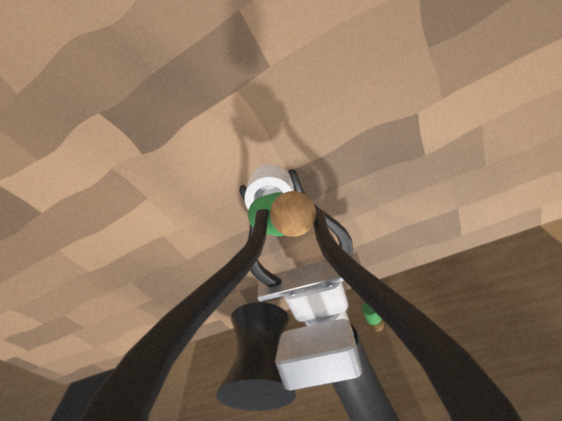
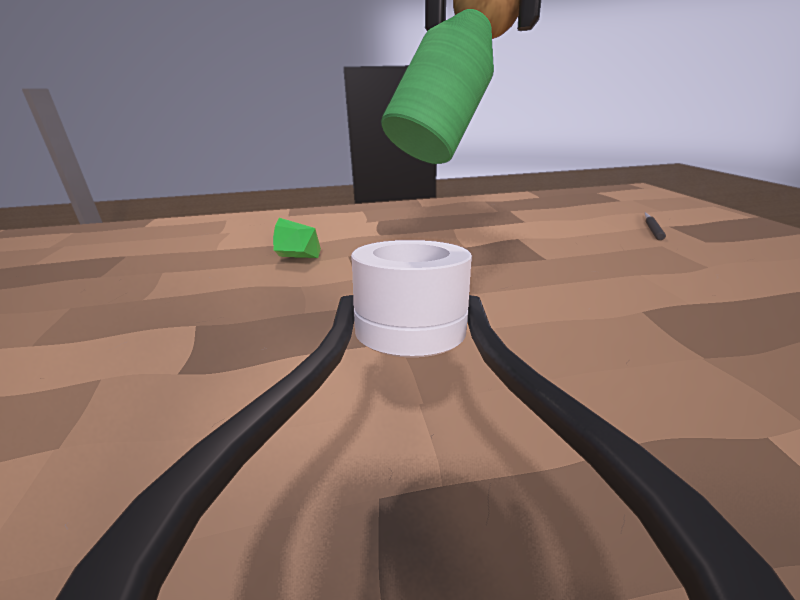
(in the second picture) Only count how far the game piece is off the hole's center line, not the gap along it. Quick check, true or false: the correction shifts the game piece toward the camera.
True
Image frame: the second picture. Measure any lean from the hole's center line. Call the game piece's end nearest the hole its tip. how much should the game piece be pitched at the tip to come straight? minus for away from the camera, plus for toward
-24°
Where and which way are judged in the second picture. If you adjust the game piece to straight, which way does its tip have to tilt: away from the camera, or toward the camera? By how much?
Away from the camera, 24 degrees
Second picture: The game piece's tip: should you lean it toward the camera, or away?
away
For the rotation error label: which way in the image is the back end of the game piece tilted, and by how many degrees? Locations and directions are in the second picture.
Right, 26°
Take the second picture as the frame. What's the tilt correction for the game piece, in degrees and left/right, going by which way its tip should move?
26° right
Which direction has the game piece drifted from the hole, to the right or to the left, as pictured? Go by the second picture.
It has drifted to the right.
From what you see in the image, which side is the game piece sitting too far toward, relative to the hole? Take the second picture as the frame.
The right
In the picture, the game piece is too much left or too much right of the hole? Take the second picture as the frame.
Too much right
